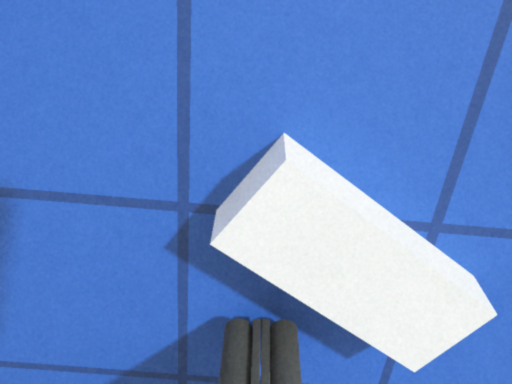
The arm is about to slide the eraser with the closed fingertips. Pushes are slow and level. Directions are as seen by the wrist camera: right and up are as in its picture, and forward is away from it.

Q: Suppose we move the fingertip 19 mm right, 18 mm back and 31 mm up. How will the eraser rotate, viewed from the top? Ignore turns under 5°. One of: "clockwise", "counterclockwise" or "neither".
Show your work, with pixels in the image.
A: The push goes from (260, 341) to (354, 218).
In the image, it goes mostly up.
The center of mass is at (354, 261). Projected to the push's height, it's at (352, 256).
The push's line passes left of the center of mass.
Pushing up, left of the center of mass, turns it clockwise.
Answer: clockwise
